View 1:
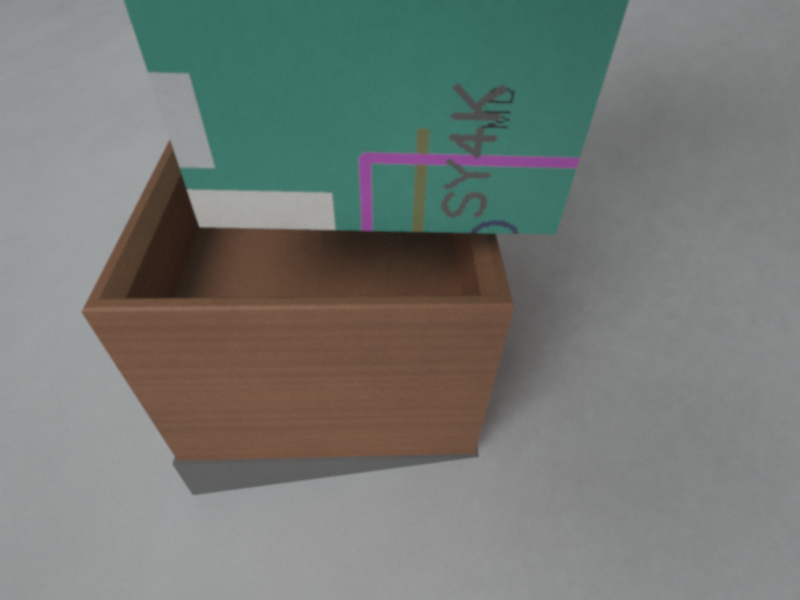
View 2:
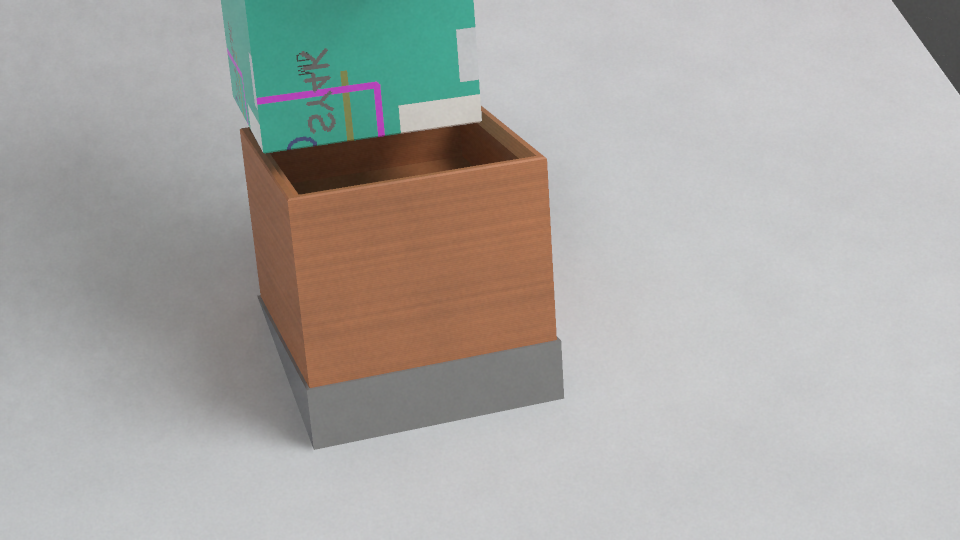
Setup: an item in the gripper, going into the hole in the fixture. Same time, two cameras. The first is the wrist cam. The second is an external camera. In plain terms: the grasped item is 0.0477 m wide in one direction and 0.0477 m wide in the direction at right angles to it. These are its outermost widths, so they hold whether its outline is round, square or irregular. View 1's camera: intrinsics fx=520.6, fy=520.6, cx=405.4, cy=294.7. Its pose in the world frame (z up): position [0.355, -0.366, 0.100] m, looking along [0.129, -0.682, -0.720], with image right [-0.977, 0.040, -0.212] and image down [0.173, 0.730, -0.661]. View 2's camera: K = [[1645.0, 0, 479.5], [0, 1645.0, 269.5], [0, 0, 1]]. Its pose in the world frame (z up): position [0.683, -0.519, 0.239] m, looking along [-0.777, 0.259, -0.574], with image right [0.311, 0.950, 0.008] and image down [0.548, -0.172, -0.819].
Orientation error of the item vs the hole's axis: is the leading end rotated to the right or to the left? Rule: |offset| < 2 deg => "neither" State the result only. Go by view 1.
neither
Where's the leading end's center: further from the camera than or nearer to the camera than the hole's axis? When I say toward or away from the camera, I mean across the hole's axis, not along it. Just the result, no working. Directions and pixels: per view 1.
further
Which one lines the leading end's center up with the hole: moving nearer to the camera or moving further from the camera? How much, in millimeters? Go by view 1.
nearer, 4 mm
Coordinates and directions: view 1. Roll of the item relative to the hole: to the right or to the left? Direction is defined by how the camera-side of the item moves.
left
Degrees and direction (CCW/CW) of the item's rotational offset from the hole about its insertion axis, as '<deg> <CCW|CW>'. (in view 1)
2 CW
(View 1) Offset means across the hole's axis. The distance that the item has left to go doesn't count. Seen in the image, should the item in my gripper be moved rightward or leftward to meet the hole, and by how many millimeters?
Leftward, 11 mm
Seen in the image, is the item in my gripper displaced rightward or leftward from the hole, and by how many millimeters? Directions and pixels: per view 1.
Rightward, 11 mm
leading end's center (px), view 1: x=384, y=139
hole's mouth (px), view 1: x=317, y=181
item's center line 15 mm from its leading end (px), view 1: x=383, y=46
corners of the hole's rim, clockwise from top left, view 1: x=202, y=109, x=448, y=111, x=482, y=285, x=119, y=288
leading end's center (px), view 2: x=352, y=109
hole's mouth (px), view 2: x=385, y=141
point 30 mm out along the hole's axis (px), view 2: x=373, y=8
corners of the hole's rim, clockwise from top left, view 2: x=258, y=129, x=457, y=99, x=524, y=154, x=301, y=191
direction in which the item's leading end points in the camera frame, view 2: [0.07, 0.93, 0.37]
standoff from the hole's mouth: 5 mm
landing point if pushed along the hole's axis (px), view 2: x=354, y=131
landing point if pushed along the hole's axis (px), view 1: x=384, y=166
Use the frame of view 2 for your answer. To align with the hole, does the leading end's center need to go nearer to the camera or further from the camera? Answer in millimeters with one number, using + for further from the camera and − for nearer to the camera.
-10
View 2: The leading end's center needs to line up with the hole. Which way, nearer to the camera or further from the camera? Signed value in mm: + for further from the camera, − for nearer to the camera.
-10
